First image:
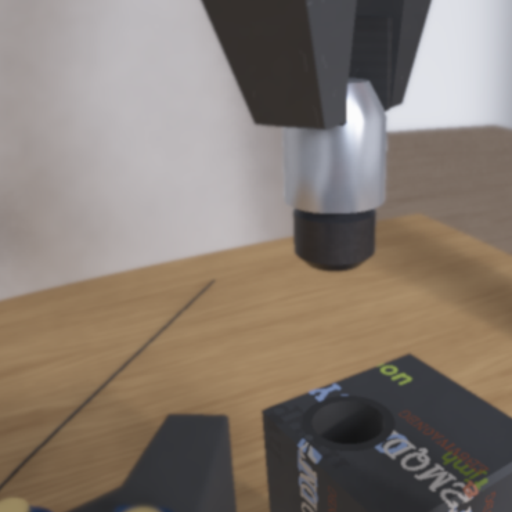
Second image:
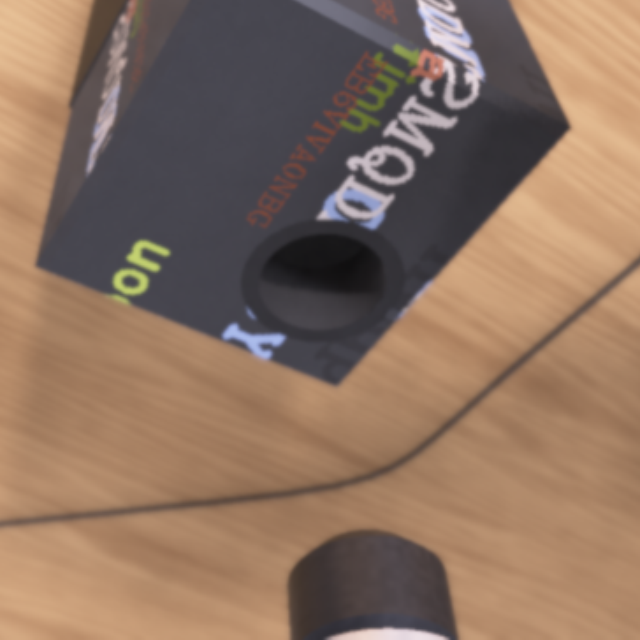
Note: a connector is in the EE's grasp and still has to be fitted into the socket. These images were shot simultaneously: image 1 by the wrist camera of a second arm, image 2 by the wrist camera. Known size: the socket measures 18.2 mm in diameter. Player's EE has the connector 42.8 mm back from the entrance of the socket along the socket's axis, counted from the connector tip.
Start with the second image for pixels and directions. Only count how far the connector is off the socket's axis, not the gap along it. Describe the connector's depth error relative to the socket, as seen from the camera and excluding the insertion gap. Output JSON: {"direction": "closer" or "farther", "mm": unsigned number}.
{"direction": "farther", "mm": 3}
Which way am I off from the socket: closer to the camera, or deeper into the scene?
Deeper into the scene.
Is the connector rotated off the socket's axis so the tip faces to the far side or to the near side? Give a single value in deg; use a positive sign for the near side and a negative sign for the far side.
0
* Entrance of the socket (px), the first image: [348, 421]
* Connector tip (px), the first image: [334, 261]
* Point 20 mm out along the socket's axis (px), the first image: [349, 352]
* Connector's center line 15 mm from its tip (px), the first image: [334, 193]
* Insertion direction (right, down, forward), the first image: [0.01, 0.88, 0.48]
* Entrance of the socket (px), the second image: [322, 283]
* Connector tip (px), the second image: [364, 562]
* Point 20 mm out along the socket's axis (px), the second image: [334, 388]
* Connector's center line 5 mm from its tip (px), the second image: [369, 603]
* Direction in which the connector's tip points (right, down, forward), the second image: [0.00, -0.61, 0.79]
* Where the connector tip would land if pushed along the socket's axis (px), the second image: [333, 299]
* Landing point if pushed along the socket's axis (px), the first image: [334, 422]
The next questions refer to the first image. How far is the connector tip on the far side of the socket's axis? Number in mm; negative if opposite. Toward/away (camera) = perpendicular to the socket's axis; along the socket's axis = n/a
0
